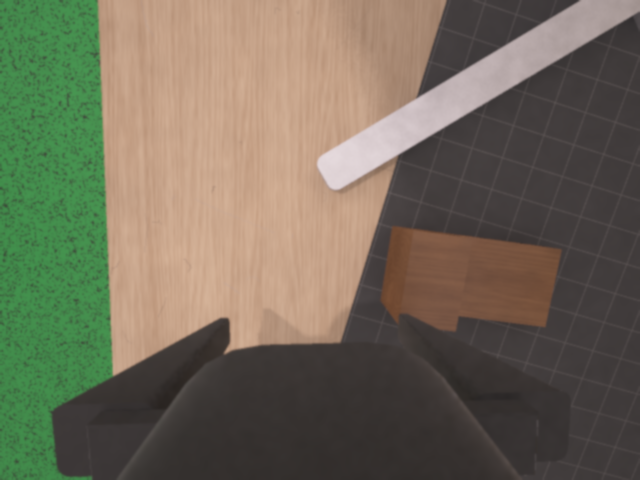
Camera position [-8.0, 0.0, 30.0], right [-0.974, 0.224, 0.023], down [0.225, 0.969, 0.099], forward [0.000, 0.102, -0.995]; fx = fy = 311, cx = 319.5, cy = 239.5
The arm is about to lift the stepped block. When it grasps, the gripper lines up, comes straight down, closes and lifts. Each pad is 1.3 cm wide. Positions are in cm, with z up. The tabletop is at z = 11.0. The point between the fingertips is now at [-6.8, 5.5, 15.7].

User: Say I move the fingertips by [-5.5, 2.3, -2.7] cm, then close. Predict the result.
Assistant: It slips out as the fingers close.
